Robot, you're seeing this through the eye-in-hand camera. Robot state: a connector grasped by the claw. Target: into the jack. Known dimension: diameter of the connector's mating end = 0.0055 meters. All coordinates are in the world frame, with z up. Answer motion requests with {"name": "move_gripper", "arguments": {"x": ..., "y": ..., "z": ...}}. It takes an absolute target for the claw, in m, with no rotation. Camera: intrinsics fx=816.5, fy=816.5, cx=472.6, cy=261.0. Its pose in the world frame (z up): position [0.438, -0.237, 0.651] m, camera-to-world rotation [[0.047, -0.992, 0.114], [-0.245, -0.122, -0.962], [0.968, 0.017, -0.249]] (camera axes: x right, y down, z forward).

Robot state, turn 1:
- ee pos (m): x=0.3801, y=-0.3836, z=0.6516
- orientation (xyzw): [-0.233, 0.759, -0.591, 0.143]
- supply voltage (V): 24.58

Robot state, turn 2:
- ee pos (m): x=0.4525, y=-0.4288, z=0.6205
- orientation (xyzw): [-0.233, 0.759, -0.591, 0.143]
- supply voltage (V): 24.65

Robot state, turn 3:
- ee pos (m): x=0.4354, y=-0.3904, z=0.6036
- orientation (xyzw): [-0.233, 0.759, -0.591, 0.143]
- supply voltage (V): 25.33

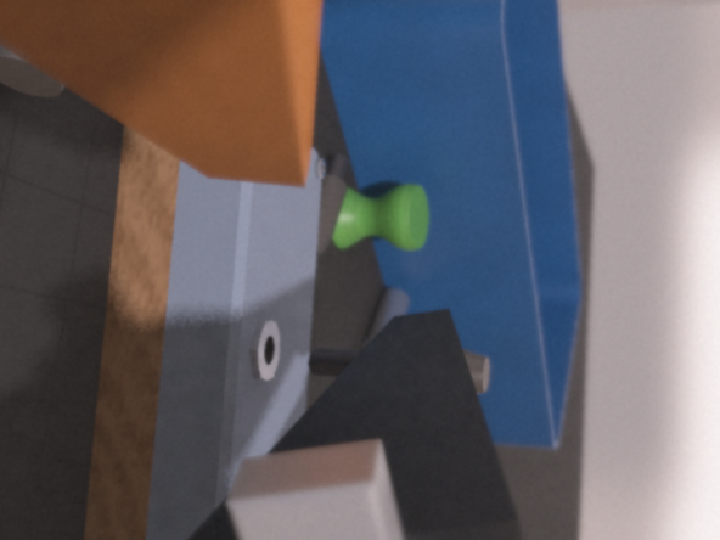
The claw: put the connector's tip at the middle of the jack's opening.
{"name": "move_gripper", "arguments": {"x": 0.4372, "y": -0.3897, "z": 0.5945}}
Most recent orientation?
[-0.233, 0.759, -0.591, 0.143]
